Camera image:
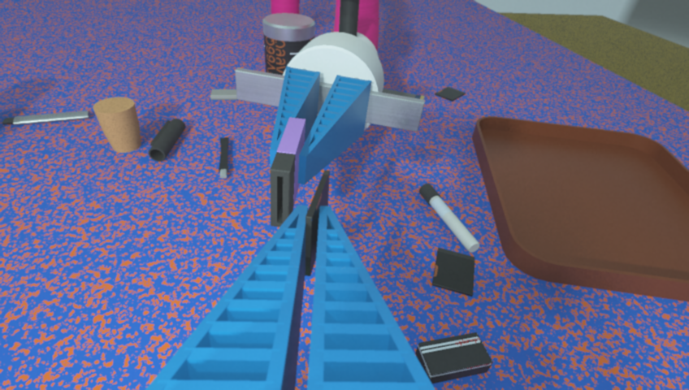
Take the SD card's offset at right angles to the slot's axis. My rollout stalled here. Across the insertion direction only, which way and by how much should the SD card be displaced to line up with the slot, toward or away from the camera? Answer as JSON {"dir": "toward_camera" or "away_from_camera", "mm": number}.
{"dir": "away_from_camera", "mm": 11}
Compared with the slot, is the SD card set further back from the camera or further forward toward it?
Further forward
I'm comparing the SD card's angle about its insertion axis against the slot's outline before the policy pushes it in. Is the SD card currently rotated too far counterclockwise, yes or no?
Yes.
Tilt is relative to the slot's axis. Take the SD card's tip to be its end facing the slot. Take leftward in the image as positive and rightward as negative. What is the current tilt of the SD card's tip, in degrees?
-7°
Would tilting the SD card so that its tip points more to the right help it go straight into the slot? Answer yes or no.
no
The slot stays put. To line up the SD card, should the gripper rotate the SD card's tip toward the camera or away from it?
Rotate the tip 4° toward the camera.
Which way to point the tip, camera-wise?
Toward the camera.
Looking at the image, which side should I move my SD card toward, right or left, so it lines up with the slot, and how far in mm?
Left, 18 mm
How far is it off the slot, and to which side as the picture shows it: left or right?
18 mm to the right
